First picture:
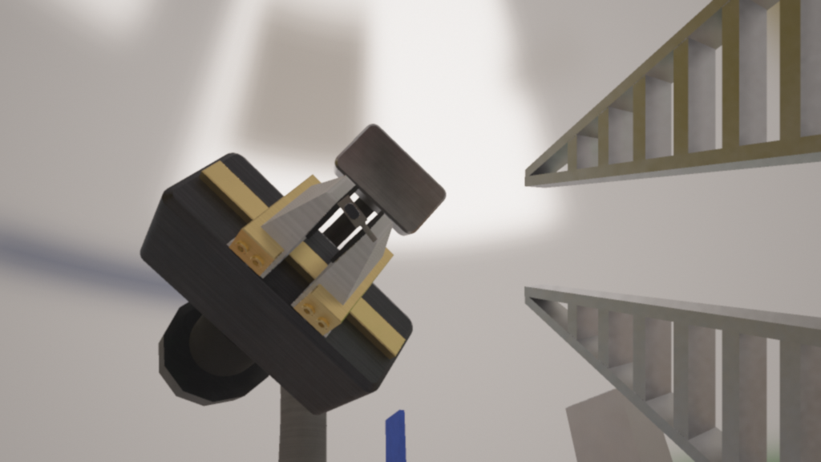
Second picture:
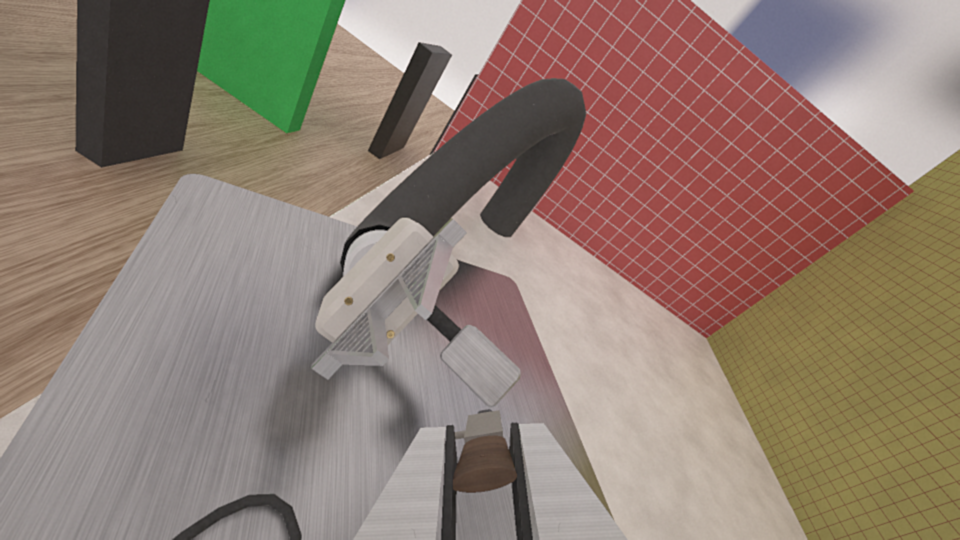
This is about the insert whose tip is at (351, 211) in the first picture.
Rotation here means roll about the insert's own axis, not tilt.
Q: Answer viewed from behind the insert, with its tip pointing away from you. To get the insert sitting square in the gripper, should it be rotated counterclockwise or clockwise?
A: Clockwise
